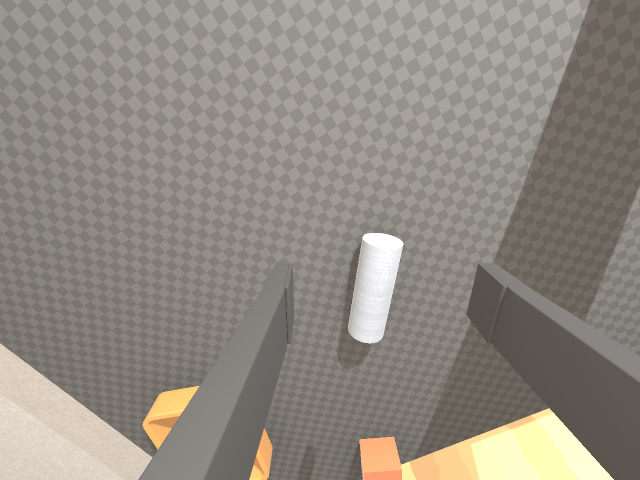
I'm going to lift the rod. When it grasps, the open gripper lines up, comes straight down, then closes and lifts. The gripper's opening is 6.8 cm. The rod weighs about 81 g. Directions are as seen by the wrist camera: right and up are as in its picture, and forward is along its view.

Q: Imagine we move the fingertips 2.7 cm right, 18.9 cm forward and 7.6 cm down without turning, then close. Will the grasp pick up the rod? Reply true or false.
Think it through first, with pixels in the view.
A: Open fingertips: [336, 333] and [402, 333]
Their height above the table: 0.8 cm
Way in: clear.
The fingers overlap it by 2.6 cm from their tips.
They only catch its edge, so the first finger pushes it aside.
Answer: false

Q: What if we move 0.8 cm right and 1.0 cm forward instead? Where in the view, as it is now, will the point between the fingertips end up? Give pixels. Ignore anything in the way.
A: [397, 286]

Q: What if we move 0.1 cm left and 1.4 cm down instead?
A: [381, 327]

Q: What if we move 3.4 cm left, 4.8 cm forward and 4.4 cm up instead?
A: [302, 194]

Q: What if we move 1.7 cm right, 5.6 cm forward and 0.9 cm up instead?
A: [391, 256]

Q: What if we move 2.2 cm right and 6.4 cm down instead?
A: [440, 456]

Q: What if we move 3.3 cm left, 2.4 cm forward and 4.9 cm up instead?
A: [300, 174]

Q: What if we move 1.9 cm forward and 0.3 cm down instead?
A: [373, 289]

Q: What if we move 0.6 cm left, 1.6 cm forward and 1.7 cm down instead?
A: [361, 322]
